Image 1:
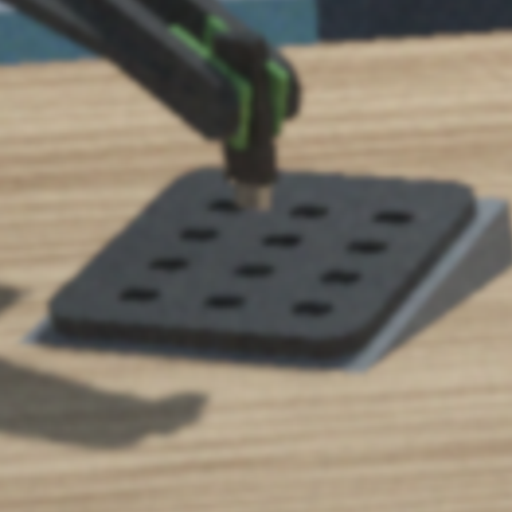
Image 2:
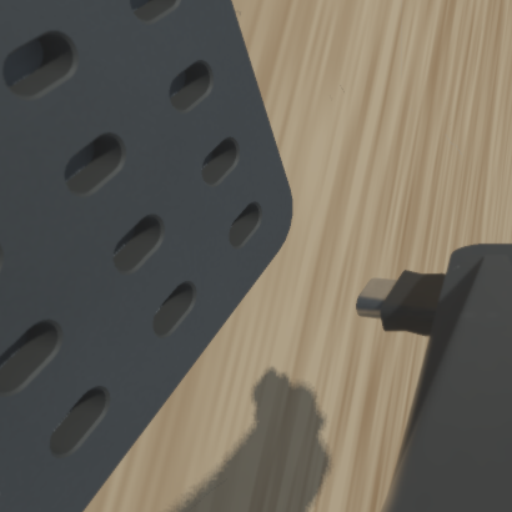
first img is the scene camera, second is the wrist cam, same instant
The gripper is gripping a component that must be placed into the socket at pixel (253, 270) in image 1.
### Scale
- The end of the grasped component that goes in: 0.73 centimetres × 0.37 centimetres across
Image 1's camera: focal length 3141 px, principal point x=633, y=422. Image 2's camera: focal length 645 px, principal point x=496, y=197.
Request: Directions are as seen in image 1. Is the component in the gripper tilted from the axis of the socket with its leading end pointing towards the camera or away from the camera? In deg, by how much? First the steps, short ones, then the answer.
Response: If it were straight, the component would be seen about 66° from end-on
It's seen about 70° from end-on
Its back end leans 70 - 66 = 4° away from the camera, so its leading end points towards the camera
Answer: Towards, 4°
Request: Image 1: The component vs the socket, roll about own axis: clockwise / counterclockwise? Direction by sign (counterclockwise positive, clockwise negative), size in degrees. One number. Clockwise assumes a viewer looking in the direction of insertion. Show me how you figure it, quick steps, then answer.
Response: Across its leading end, its midline runs from x=237, y=202 to x=270, y=208
Matched to the socket, that would run from x=235, y=203 to x=271, y=207
So it's rolled about 9° clockwise
Answer: -9
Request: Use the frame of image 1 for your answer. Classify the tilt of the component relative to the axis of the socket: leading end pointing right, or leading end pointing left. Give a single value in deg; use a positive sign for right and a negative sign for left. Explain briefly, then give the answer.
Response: Leading end at x=253, y=205
30 mm back along its center line: x=239, y=47
If it were straight, that would be at x=228, y=52
The difference has a component of 12.5 px right
At about 5.67 px/mm, that's 12.5 / 5.67 = 2.2 mm
Its back end leans asin(2.2 / 30) = 4° that way, so its leading end points left
Answer: -4
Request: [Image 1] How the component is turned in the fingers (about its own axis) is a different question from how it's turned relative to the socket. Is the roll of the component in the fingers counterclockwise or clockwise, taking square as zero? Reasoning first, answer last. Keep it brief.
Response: Across its leading end, its midline runs from x=237, y=202 to x=270, y=208
Square in the fingers, that would run from x=242, y=200 to x=265, y=210
So it's rolled about 19° counterclockwise
Answer: Counterclockwise
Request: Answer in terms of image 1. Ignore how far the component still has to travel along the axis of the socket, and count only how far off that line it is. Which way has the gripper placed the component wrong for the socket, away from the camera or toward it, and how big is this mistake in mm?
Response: Toward the camera, 21.4 mm.
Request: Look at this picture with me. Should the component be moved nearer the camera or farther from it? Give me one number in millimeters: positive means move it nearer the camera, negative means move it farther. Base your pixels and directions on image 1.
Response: -21.4 mm
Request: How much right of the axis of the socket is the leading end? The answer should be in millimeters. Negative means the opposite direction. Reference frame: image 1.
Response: 2.1
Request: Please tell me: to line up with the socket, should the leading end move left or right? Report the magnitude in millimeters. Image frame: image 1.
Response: Left, 2.1 mm
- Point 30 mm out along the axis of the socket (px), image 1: x=228, y=127
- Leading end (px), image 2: x=366, y=296
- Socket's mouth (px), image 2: x=140, y=243
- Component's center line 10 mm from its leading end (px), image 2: x=427, y=303
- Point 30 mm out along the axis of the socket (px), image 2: x=351, y=285
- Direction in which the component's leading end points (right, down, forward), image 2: [-0.96, -0.05, 0.27]
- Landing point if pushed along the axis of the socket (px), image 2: x=234, y=270
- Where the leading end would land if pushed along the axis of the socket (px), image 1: x=272, y=317
